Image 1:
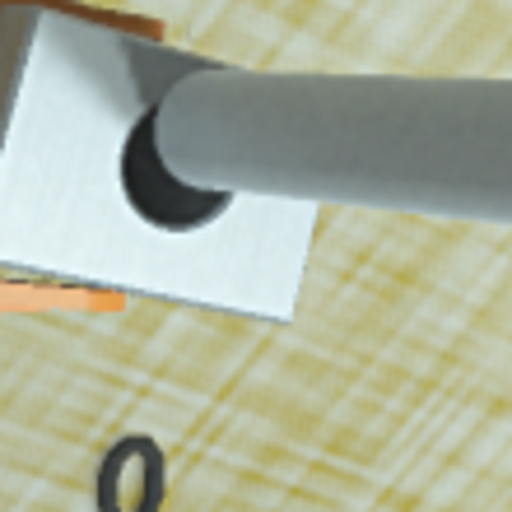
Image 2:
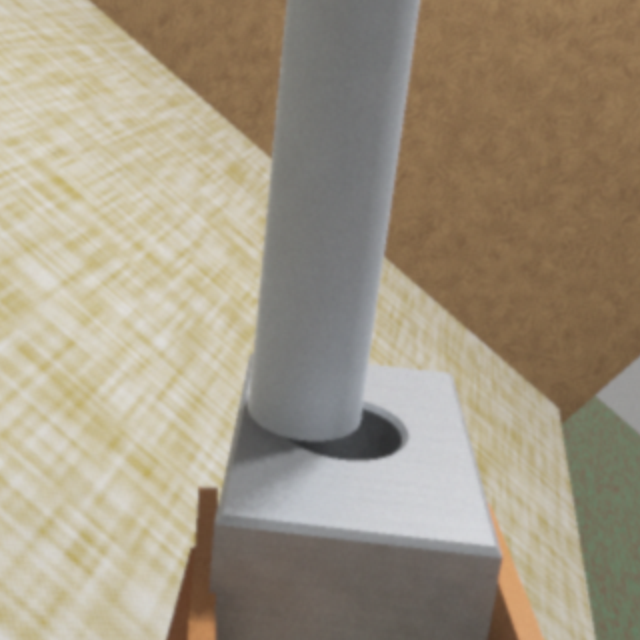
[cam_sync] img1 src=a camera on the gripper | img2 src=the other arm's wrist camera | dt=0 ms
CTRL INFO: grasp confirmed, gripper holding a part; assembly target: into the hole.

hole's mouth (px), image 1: [182, 164]
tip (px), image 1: [210, 129]
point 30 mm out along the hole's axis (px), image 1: [327, 177]
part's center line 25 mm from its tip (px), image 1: [327, 137]
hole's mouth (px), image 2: [343, 426]
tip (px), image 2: [304, 411]
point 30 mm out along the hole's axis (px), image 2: [374, 169]
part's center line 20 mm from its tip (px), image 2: [323, 249]
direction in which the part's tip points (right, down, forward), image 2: [-0.09, 0.94, 0.34]
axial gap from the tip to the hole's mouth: 0 mm
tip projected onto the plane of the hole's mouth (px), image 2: [304, 413]
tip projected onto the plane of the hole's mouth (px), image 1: [209, 129]
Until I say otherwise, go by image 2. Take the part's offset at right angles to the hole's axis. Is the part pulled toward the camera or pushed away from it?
pushed
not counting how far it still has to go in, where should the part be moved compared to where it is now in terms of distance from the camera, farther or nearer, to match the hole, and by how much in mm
nearer, 2 mm
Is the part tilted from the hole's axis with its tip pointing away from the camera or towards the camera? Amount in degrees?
0.9 degrees away
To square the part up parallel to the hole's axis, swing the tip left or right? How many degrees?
0.5 degrees right
